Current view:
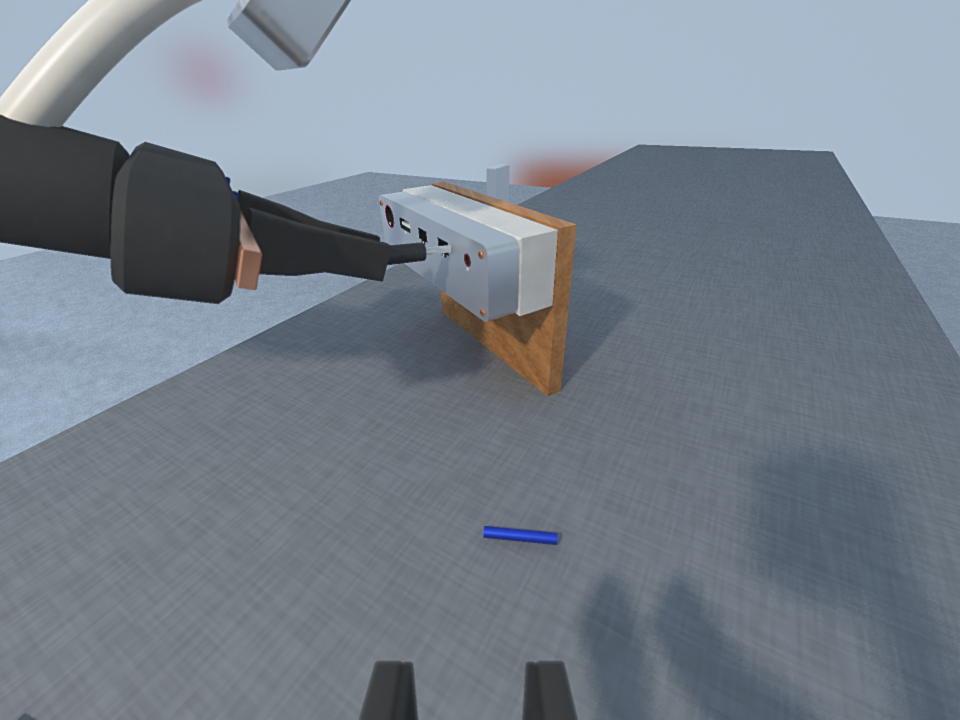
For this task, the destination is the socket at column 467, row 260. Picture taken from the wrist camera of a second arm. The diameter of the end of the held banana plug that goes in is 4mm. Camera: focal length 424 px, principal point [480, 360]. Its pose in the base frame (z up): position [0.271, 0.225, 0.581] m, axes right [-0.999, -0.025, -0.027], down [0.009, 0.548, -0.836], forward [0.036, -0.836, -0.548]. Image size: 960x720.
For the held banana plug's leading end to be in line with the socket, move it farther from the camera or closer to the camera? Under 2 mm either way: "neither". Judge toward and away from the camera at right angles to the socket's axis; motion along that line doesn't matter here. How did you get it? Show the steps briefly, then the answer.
Tip at [450, 248], socket at [467, 260]
Gap along the axis ≈ 0.3 mm
Pushed straight in, it lands at [451, 248]
Its miss has a component of 13.2 px farther from the camera
Scale that way ≈ 0.8 px/mm
Offset = 13.2 / 0.8 = 16.5 mm
Answer: Closer
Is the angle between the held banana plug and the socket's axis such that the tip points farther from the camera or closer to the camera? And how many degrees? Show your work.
If it were straight, the held banana plug would be seen about 64° from end-on
It's seen about 61° from end-on
Its rear end leans 64 - 61 = 3° closer to the camera, so its tip points farther from the camera
Answer: Farther, 3°
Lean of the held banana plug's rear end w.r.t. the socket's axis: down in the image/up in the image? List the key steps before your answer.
Tip at [450, 248]
30 mm back along its center line: [402, 253]
If it were straight, that would be at [402, 259]
The difference has a component of 5.4 px up in the image
At about 1.91 px/mm, that's 5.4 / 1.91 = 2.8 mm
Its rear end leans asin(2.8 / 30) = 5° that way, so its tip points down in the image
Answer: Up
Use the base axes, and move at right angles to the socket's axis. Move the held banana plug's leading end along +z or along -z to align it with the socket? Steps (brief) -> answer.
Move down in the image ≈ 8.1 mm, along [-0.20, 0.31, -0.93]
Move farther from the camera ≈ -16.4 mm, along [0.51, -0.78, -0.37]
z: 8.1 × -0.93 + -16.4 × -0.37 = -1.5 mm
Answer: -z
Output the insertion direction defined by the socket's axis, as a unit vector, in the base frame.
[-0.84, -0.55, 0.00]
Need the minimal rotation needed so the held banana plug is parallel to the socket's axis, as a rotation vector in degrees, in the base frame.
[-4, 5, -1]
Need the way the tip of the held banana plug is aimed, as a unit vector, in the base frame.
[-0.82, -0.57, -0.11]
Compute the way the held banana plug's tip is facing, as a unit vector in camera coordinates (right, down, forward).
[0.83, -0.22, 0.51]
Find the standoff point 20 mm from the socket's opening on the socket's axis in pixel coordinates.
[434, 268]
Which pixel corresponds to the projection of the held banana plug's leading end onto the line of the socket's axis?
[466, 260]
